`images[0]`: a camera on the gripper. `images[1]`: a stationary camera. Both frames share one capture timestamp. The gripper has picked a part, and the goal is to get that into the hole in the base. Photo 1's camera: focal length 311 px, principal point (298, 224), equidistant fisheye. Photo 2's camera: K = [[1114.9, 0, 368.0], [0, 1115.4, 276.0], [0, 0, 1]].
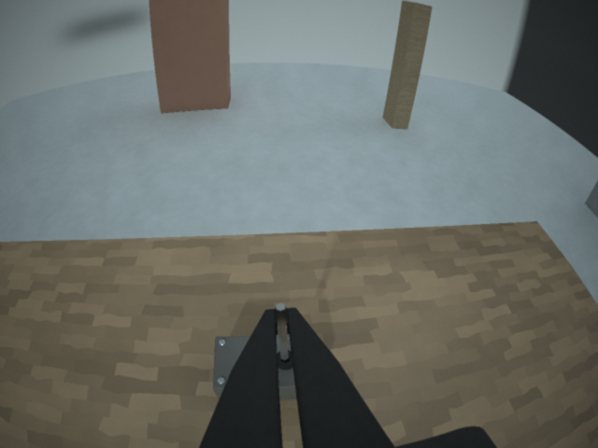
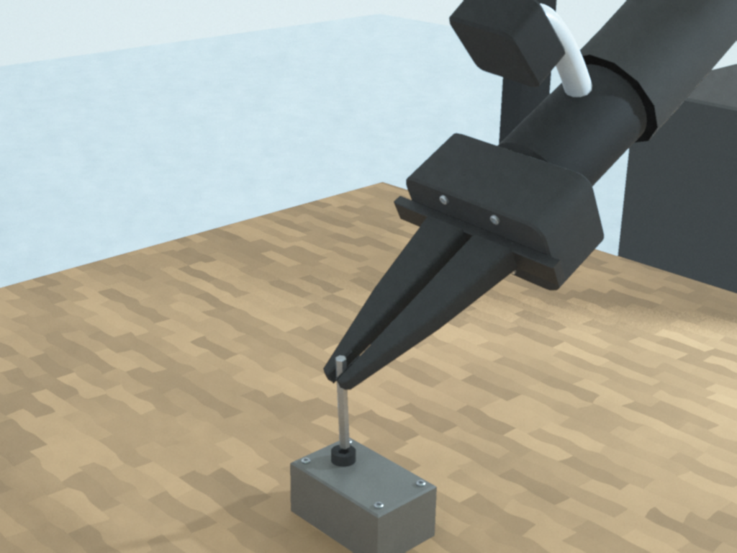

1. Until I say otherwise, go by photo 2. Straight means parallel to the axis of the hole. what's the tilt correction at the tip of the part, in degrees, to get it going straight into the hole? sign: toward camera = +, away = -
+6.0°

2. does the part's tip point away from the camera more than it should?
yes

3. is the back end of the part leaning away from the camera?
no

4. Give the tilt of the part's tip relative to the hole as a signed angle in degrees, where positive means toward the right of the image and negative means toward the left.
+2.4°

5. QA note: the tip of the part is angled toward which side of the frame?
Right
